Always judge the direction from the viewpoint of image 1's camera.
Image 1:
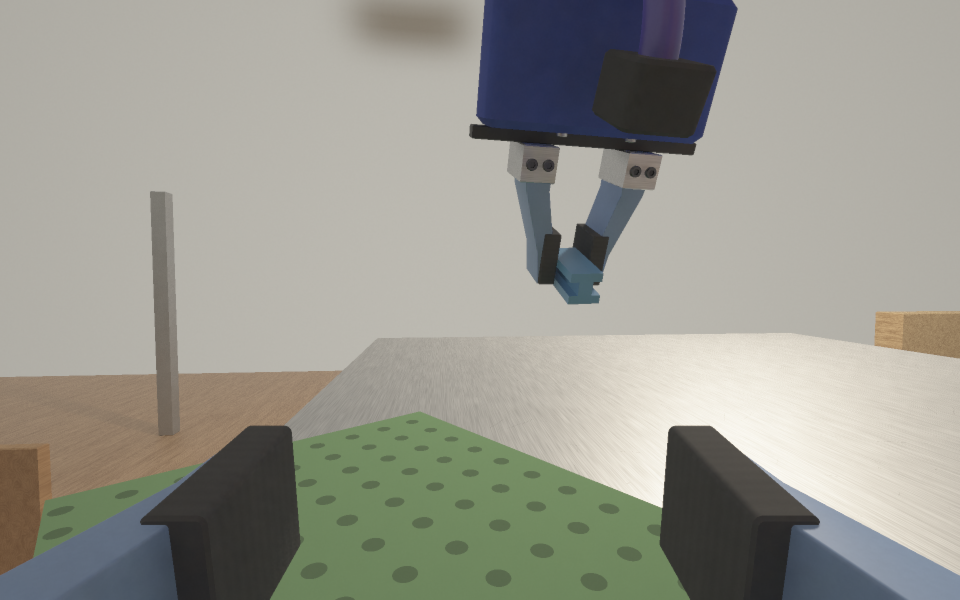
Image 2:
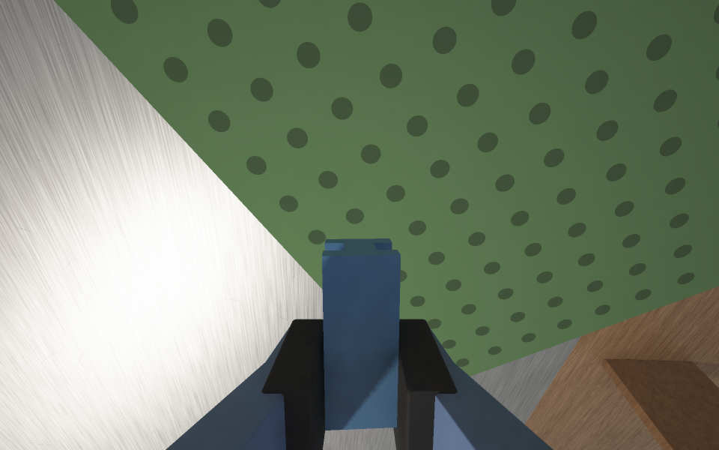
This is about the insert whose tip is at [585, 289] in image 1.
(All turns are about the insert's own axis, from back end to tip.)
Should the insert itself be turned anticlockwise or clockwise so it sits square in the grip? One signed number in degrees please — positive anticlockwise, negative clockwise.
-3.1

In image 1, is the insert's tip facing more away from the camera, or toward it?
Toward
